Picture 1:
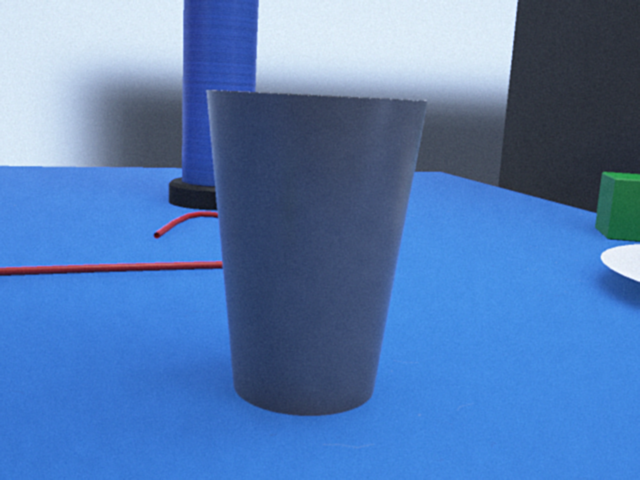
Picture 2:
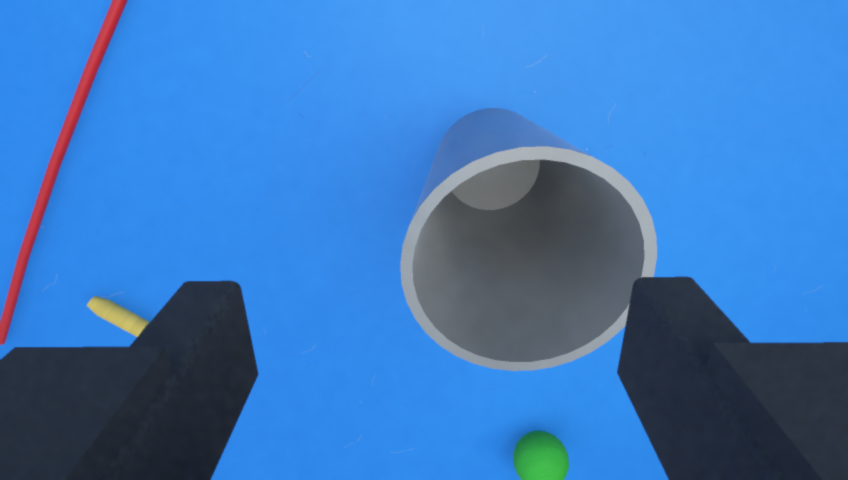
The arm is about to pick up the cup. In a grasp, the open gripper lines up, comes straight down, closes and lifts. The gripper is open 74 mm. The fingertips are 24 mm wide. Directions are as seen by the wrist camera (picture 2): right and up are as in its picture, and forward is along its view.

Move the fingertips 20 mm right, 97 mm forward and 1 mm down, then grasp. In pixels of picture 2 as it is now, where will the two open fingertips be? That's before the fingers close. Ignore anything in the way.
(387, 287) and (577, 285)

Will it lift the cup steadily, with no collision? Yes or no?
No

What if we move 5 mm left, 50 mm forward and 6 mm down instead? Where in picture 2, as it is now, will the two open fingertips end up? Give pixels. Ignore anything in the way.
(291, 319) and (540, 317)

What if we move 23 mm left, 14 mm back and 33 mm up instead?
(96, 154) and (521, 148)

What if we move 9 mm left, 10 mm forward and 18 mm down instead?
(227, 403) and (564, 402)

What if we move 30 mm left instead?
(105, 328) and (472, 325)

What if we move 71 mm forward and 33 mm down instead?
(322, 390) and (540, 389)

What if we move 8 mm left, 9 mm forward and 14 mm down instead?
(231, 386) and (570, 384)

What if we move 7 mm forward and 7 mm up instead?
(263, 292) and (609, 289)
